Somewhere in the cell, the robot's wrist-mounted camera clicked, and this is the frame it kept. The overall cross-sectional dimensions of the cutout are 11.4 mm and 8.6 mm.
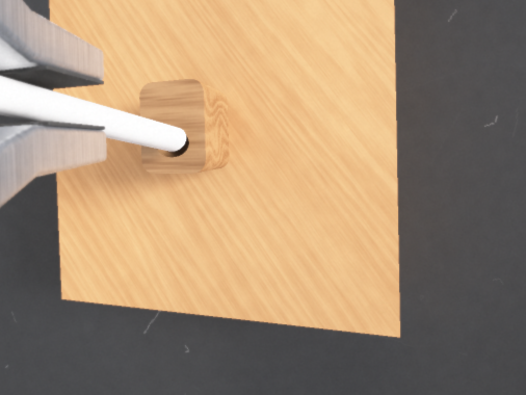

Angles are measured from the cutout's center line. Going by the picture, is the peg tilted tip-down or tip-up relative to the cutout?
tip-down

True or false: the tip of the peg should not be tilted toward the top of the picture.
False

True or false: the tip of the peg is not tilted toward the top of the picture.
True

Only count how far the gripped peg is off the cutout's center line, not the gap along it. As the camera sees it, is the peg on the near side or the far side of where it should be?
the near side

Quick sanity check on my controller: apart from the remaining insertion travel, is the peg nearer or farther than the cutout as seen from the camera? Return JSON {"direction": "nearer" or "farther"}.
{"direction": "nearer"}

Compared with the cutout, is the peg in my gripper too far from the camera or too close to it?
It's too close to the camera.

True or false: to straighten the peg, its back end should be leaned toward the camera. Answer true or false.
true

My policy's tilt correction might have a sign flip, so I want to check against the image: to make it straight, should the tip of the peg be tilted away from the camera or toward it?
The tip should be tilted away from the camera.

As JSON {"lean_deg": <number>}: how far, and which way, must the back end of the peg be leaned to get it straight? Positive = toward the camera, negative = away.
{"lean_deg": 20}

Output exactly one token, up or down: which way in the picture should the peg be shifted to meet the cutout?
down
